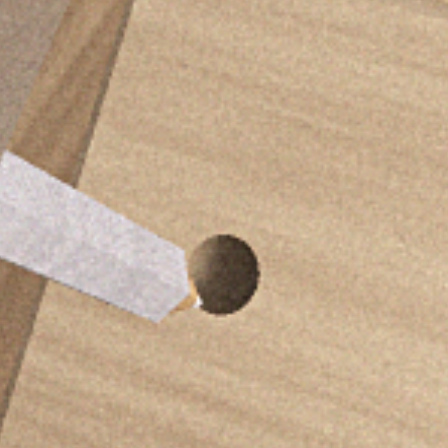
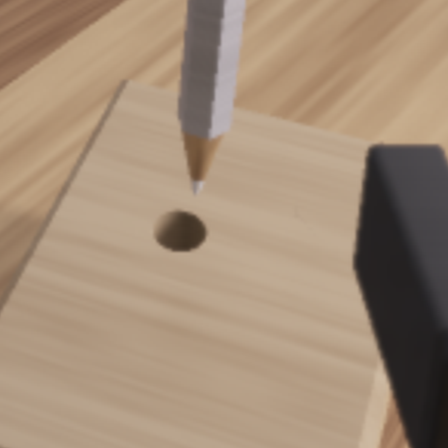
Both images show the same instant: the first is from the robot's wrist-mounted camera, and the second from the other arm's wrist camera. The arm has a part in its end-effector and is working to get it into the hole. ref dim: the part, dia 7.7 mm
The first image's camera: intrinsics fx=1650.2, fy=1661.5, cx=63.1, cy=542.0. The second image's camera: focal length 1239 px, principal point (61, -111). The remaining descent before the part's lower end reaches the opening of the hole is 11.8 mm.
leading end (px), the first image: (197, 302)
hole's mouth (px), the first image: (221, 275)
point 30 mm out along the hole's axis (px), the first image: (101, 247)
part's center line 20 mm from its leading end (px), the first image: (124, 266)
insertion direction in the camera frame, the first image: [0.43, -0.06, 0.90]
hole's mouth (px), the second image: (179, 231)
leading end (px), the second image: (195, 193)
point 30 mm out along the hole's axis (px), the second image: (185, 80)
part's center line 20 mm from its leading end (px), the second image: (207, 81)
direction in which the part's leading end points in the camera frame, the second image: [-0.03, 0.88, 0.47]
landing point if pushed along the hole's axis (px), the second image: (192, 249)
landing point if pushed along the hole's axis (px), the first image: (238, 309)
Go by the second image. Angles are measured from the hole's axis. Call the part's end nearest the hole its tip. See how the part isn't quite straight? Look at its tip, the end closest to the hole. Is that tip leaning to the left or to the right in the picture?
Left
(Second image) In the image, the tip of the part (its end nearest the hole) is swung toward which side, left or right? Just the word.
left
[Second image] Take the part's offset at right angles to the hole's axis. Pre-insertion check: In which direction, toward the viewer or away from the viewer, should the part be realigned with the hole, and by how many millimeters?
Away from the viewer, 3 mm
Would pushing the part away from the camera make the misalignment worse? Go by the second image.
No
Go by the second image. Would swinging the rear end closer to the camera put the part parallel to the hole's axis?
yes
